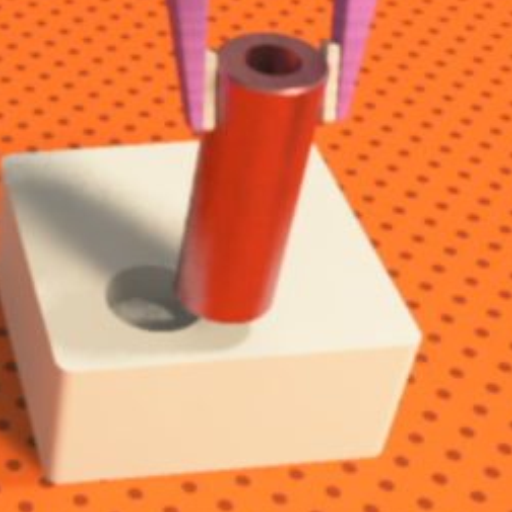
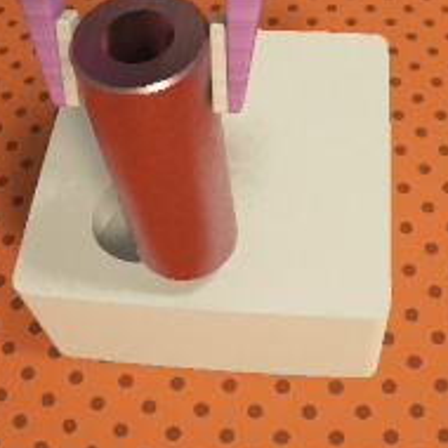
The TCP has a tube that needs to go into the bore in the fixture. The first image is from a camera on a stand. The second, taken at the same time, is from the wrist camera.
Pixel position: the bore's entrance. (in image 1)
[155, 298]
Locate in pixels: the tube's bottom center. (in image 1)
[223, 290]
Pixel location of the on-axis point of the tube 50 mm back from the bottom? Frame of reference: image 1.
[263, 103]
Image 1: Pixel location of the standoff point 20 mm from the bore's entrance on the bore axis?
[166, 231]
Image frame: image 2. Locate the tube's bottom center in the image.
[185, 233]
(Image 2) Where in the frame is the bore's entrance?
[141, 217]
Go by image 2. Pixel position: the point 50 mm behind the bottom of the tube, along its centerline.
[147, 79]
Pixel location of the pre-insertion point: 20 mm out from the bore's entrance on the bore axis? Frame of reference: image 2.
[124, 167]
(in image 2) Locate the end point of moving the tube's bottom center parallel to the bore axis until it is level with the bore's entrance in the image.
[190, 252]
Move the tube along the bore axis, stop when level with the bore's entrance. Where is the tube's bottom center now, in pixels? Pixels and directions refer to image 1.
[218, 317]
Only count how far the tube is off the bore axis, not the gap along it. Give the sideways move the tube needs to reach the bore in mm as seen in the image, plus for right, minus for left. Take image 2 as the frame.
-8 mm
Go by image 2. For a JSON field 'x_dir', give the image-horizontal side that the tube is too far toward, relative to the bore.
right
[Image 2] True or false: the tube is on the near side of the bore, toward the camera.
True
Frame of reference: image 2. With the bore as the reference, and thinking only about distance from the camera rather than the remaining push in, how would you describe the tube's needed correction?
Further from the camera
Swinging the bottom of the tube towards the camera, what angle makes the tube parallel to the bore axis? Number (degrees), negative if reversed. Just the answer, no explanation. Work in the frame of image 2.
0
